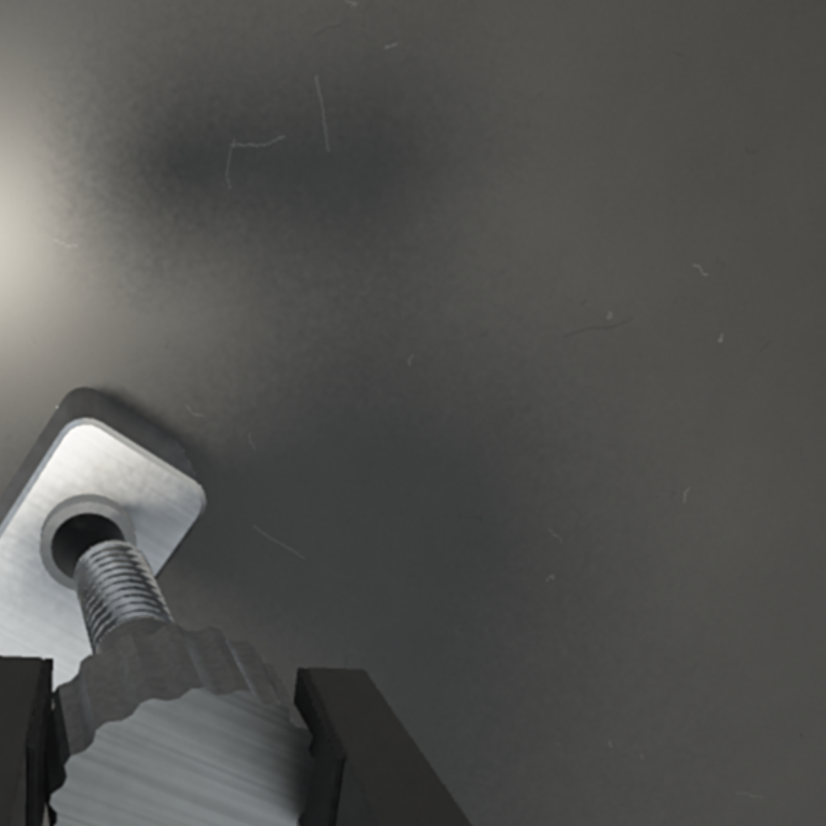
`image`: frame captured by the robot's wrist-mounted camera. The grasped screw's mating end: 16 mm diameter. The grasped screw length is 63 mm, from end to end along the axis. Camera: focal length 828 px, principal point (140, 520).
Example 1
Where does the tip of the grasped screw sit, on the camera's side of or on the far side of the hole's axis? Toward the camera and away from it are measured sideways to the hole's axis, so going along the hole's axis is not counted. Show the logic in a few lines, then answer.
Leading end at (111, 572), hole at (88, 548)
Gap along the axis ≈ 21.9 mm
Pushed straight in, it lands at (107, 534)
Its miss has a component of 12.4 px towards the camera
Scale that way ≈ 4.06 px/mm
Offset = 12.4 / 4.06 = 3.1 mm
Final answer: Camera's side
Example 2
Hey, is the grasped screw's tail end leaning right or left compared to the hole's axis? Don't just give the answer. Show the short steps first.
Leading end at (111, 572)
50 mm back along its center line: (166, 737)
If it were straight, that would be at (124, 708)
The difference has a component of 41.5 px right
At about 6.69 px/mm, that's 41.5 / 6.69 = 6.2 mm
Its tail end leans asin(6.2 / 50) = 7° that way, so its leading end points left
Final answer: Right
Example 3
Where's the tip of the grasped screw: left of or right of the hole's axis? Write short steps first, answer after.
Leading end at (111, 572), hole at (88, 548)
Gap along the axis ≈ 21.9 mm
Pushed straight in, it lands at (107, 534)
Its miss has a component of 19.9 px right
Scale that way ≈ 4.37 px/mm
Offset = 19.9 / 4.37 = 4.6 mm
Final answer: Right
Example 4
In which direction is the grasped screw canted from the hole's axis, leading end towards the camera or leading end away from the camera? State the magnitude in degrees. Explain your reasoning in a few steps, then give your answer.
Leading end at (111, 572)
50 mm back along its center line: (166, 737)
If it were straight, that would be at (124, 708)
The difference has a component of 35.2 px away from the camera
At about 5.73 px/mm, that's 35.2 / 5.73 = 6.1 mm
Its tail end leans asin(6.1 / 50) = 7° that way, so its leading end points towards the camera
Final answer: 7 deg towards
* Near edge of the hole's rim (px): (86, 512)
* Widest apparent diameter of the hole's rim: 75 px
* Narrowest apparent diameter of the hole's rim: 69 px
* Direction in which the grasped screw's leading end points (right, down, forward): [-0.20, -0.44, 0.87]
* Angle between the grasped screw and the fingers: 14 deg
